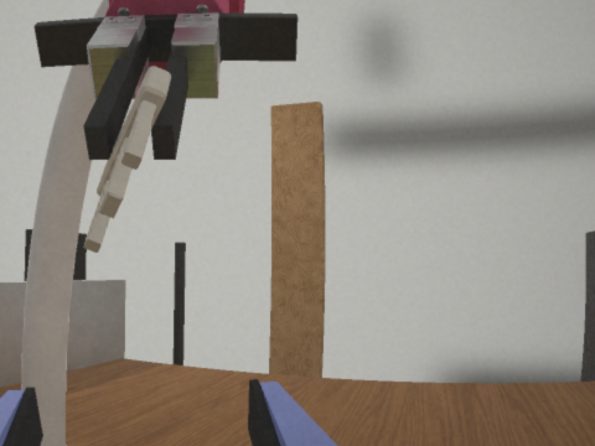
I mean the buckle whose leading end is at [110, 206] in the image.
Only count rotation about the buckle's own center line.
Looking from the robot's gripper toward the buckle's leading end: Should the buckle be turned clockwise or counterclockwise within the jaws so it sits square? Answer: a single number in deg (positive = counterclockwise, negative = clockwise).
-27.0
